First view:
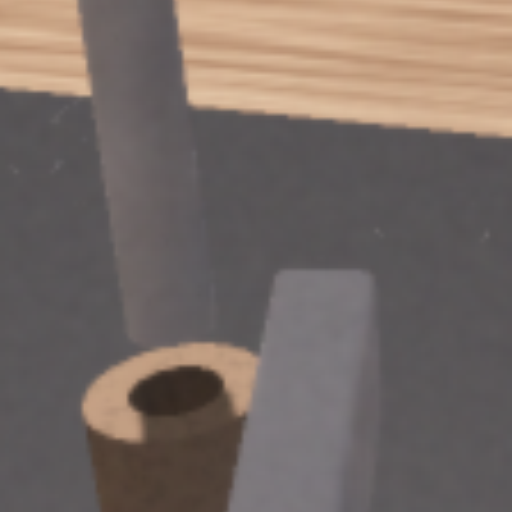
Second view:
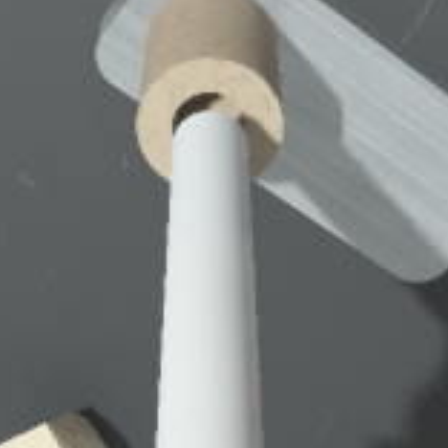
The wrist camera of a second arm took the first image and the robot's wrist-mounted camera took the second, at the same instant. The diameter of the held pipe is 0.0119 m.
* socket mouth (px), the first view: (175,390)
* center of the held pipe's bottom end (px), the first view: (172,325)
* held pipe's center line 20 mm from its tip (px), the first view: (152,186)
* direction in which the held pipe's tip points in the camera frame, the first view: [0.08, 0.95, 0.31]
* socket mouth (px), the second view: (209,127)
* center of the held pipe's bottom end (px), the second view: (210,145)
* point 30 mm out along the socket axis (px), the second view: (207,216)
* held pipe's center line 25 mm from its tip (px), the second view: (210,221)
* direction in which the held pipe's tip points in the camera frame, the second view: [0.02, -0.53, 0.85]
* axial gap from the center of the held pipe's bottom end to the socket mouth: 9 mm
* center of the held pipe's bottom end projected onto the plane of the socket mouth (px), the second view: (210,120)
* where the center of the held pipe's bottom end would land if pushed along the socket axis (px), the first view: (182,386)
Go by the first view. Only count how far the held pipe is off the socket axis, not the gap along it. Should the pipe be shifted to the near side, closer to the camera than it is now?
Yes
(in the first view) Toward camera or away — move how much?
1 mm toward the camera.
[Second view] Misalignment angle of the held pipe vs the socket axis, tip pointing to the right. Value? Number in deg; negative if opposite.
-1
